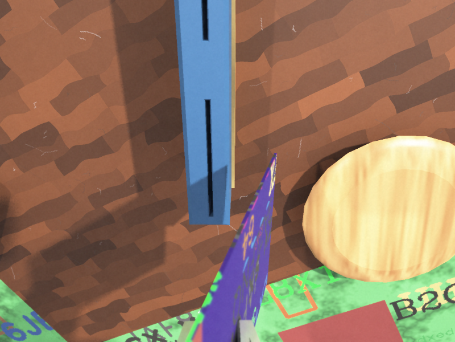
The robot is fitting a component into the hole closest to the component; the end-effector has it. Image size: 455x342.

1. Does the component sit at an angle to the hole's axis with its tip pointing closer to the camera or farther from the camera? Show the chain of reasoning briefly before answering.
If it were straight, the component would be seen about 37° from end-on
It's seen about 30° from end-on
Its back end leans 37 - 30 = 7° closer to the camera, so its tip points farther from the camera
=> Farther
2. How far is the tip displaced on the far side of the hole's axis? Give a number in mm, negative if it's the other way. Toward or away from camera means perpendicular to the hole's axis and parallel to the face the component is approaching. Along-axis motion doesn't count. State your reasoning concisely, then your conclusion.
Tip at [270, 221], hole at [209, 163]
Gap along the axis ≈ 25.7 mm
Pushed straight in, it lands at [266, 185]
Its miss has a component of 20.8 px farther from the camera
Scale that way ≈ 2.05 px/mm
Offset = 20.8 / 2.05 = 10.1 mm
=> +10.1
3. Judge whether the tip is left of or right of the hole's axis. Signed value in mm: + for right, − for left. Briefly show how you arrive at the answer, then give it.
Tip at [270, 221], hole at [209, 163]
Gap along the axis ≈ 25.7 mm
Pushed straight in, it lands at [266, 185]
Its miss has a component of 57.8 px right
Scale that way ≈ 2.35 px/mm
Offset = 57.8 / 2.35 = 24.6 mm
=> +24.6
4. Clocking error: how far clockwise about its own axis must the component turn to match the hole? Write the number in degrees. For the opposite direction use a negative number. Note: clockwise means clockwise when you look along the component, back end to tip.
-1
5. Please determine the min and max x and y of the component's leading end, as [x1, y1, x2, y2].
[265, 156, 276, 277]
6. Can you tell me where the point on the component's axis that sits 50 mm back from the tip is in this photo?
[239, 316]
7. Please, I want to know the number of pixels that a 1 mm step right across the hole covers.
2.4
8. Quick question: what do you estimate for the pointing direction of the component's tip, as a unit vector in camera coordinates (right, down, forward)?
[0.26, -0.36, 0.89]
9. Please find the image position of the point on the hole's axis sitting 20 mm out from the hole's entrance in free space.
[205, 188]
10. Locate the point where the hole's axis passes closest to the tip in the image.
[203, 197]
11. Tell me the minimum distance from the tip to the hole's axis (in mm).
26.6 mm
